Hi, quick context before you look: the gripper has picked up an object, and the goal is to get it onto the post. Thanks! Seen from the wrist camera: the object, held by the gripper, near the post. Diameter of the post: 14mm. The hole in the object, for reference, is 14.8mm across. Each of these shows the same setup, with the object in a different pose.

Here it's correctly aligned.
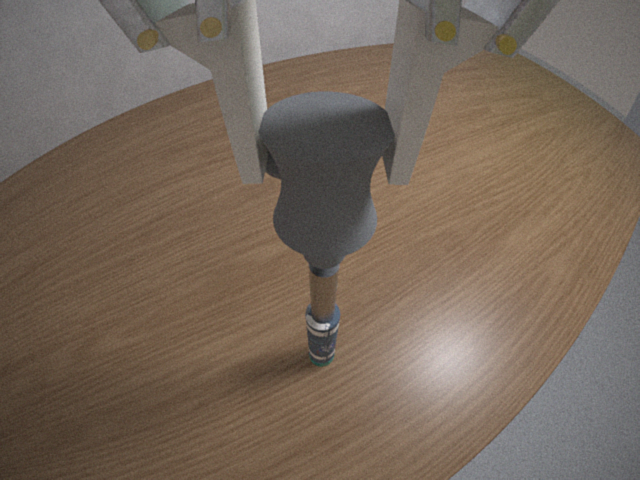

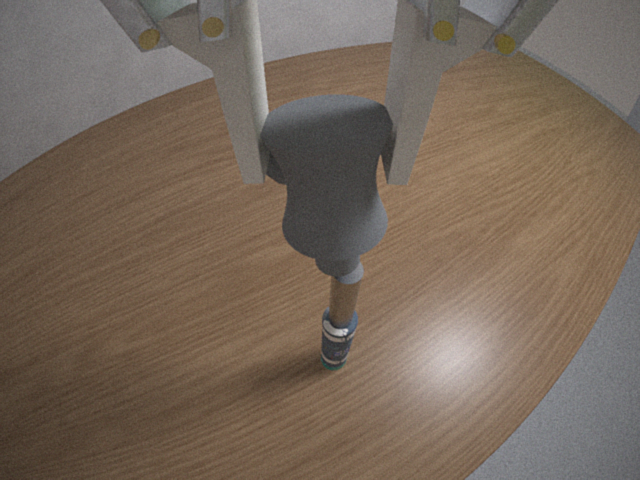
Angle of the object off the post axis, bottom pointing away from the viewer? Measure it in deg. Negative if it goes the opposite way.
-5
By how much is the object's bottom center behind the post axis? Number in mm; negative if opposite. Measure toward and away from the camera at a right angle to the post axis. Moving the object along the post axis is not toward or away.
0
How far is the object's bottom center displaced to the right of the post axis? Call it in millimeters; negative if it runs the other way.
-5
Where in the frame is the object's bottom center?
[337, 258]
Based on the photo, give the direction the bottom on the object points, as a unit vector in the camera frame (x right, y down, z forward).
[0.09, 0.68, 0.73]
